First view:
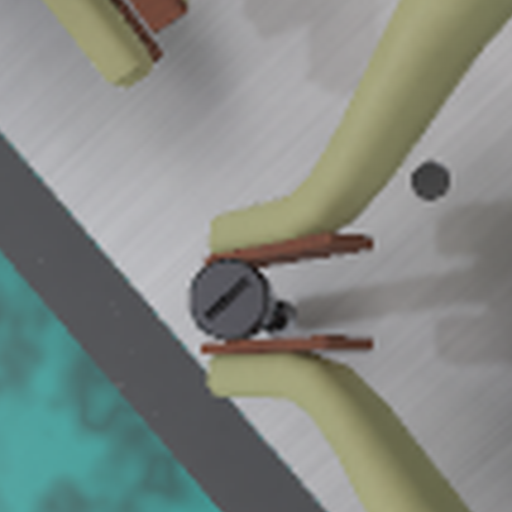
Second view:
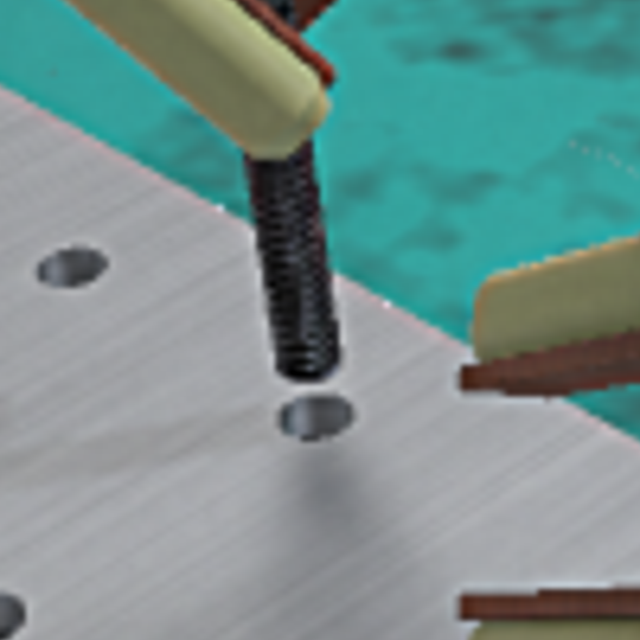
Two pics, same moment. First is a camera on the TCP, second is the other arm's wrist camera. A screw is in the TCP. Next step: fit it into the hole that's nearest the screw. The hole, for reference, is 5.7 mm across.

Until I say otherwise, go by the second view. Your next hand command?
It's lined up and straight, so push it straight in.
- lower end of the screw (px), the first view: (273, 316)
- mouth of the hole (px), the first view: (278, 317)
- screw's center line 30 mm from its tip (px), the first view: (235, 302)
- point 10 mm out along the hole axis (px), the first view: (267, 313)
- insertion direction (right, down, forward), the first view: [0.18, -0.01, 0.98]
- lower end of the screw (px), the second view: (309, 366)
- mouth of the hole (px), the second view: (316, 416)
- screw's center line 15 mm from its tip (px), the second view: (282, 184)
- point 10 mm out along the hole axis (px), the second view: (299, 301)
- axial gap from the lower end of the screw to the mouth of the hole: 4.3 mm
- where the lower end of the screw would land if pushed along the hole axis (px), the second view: (316, 415)
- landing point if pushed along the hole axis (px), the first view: (277, 318)
